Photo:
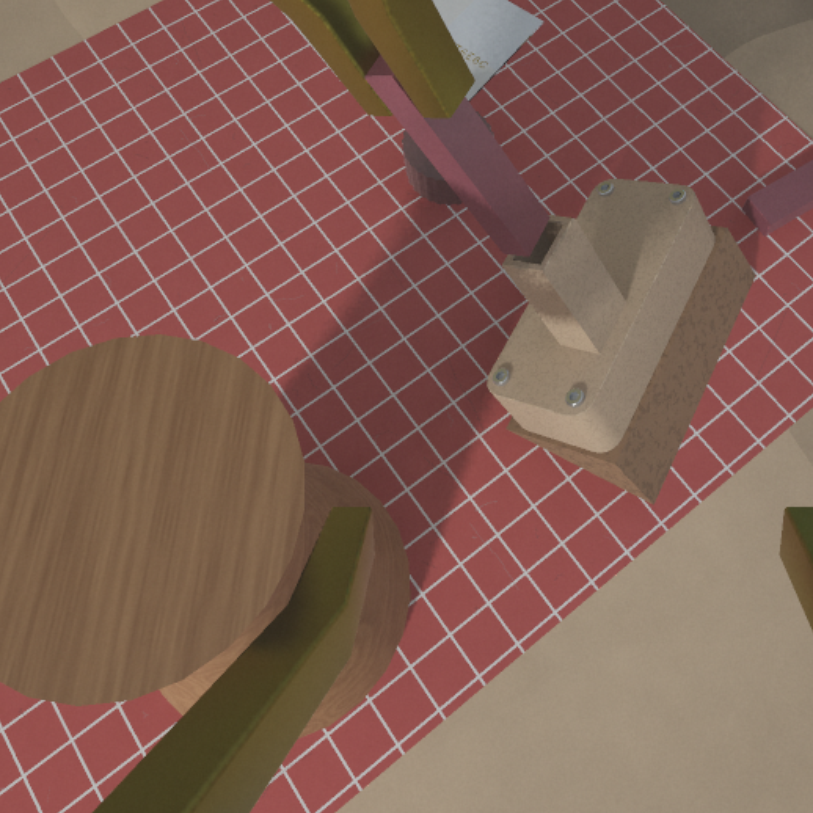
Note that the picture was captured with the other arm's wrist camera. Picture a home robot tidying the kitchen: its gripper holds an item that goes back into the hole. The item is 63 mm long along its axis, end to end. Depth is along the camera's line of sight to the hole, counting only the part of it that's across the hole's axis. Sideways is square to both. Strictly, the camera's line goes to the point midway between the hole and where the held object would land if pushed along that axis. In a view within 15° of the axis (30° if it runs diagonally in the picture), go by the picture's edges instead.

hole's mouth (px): (537, 240)
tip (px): (527, 236)
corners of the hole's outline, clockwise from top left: (535, 219), (562, 223), (539, 263), (512, 258)
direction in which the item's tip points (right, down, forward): [0.46, 0.59, 0.67]
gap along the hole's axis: 3 mm
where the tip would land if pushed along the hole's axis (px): (532, 243)
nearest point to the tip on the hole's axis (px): (532, 233)

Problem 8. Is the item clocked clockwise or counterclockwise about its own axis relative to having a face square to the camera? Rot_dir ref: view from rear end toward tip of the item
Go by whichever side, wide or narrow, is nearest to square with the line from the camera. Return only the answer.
counterclockwise

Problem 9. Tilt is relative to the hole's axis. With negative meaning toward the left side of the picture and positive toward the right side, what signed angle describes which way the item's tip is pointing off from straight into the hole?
+1.7°

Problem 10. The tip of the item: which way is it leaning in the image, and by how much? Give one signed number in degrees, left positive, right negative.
-1.7°

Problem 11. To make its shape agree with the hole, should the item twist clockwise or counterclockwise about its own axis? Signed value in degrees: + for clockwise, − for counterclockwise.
+1.4

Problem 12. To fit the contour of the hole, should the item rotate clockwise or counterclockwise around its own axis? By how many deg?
1.4° clockwise
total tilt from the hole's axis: 1.8°
